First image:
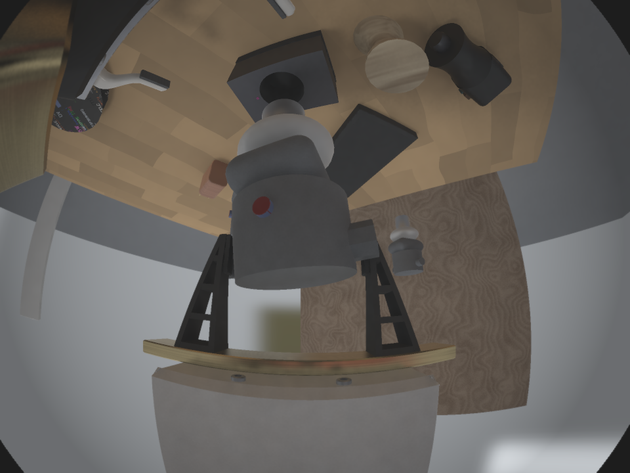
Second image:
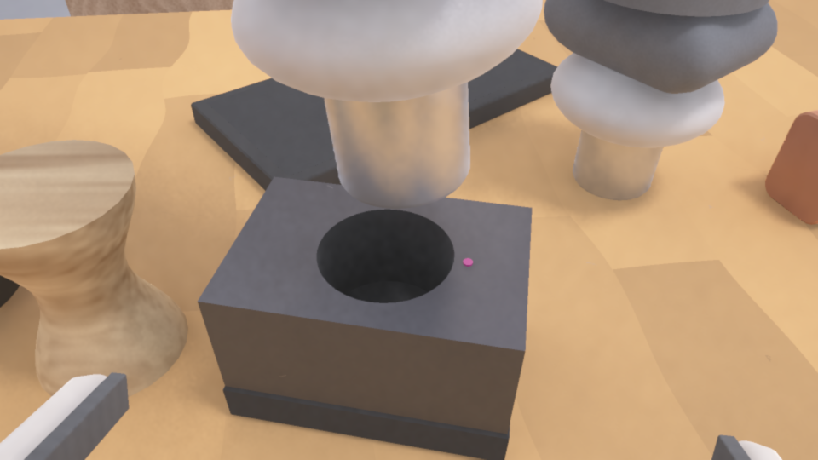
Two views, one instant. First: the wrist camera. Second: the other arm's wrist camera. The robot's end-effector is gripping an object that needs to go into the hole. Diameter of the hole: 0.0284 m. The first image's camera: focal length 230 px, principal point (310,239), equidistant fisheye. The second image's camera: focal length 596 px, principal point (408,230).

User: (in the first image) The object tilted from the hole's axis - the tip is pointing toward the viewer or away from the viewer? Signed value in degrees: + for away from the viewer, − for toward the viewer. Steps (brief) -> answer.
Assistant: If it were straight, the object would be seen about 40° from end-on
It's seen about 39° from end-on
Its tail end leans 40 - 39 = 1° toward the viewer, so its tip points away from the viewer
Final answer: 1
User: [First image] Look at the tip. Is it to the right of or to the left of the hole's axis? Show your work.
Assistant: Tip at (283,114), hole at (281,90)
Gap along the axis ≈ 13.3 mm
Pushed straight in, it lands at (284,102)
Its miss has a component of 4.8 px to the right
Scale that way ≈ 1.55 px/mm
Offset = 4.8 / 1.55 = 3.1 mm
Final answer: right
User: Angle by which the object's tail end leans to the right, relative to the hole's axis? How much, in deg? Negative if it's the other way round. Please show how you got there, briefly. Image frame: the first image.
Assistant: Tip at (283,114)
50 mm back along its center line: (287,177)
If it were straight, that would be at (276,178)
The difference has a component of 10.6 px to the right
At about 2.0 px/mm, that's 10.6 / 2.0 = 5.3 mm
Its tail end leans asin(5.3 / 50) = 6° that way, so its tip points to the left
Final answer: 6
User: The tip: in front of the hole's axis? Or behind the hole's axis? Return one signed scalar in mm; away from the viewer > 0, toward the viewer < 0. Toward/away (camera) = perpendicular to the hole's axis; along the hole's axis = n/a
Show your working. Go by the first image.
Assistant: The first image: tip at (283,114), hole at (281,90)
The second image: tip at (404,172), hole at (385,252)
Let g be the gap along the axis, d the offset away from the first image's camera, and s the offset to the right in the first image
s ≈ 3.1 mm
In the first image it looks 15.6 mm out along the axis: 0.56 g + 0.83 d - 0.01 s = 15.6
In the second image it looks 4.3 mm across the axis (right is positive): 0.66 d - 0.75 s = 4.3
Solving: g = 13.0 mm, d = 10.0 mm
Final answer: 10.0
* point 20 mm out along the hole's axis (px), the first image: (279,108)
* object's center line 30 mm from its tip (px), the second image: (388,25)
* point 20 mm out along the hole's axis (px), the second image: (383,172)
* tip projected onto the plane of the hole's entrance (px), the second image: (404,222)
